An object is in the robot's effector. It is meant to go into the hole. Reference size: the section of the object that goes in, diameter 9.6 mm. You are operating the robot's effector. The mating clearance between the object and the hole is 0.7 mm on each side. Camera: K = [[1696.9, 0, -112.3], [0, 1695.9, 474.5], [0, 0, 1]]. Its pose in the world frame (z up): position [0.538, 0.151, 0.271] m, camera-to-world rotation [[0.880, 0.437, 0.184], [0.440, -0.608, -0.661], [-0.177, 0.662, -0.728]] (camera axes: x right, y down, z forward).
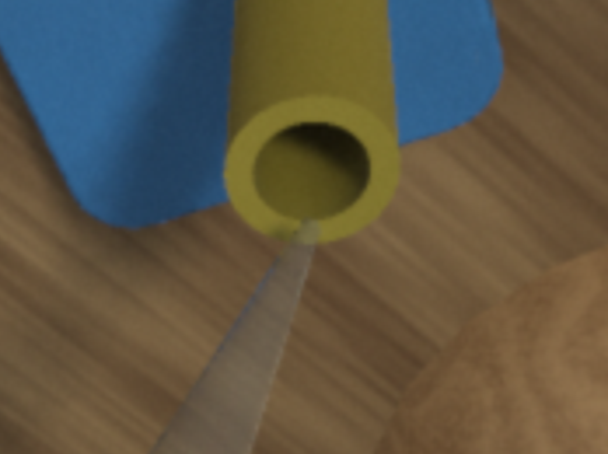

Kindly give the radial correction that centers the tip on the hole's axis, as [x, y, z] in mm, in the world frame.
[-0.6, 1.1, 0.0]
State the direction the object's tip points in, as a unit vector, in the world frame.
[0.22, 0.12, -0.97]
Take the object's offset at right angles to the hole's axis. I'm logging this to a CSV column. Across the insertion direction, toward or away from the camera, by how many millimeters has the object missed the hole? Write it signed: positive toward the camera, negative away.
-1.2
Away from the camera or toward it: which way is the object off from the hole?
away
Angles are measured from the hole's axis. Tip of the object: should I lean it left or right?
Left.
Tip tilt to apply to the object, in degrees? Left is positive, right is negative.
+14°
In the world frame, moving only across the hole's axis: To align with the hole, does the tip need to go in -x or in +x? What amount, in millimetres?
0.6 mm -x
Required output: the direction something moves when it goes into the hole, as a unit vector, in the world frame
[0.00, 0.00, -1.00]
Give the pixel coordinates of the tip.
(310, 227)
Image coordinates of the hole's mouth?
(311, 172)
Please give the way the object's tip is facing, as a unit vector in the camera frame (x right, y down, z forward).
[0.42, -0.62, 0.66]
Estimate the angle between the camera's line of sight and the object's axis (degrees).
35
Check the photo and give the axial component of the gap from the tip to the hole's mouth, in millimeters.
7.7
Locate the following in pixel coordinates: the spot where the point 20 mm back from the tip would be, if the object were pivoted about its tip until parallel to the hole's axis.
(310, 360)
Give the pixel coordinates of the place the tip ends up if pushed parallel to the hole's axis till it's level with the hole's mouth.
(309, 183)
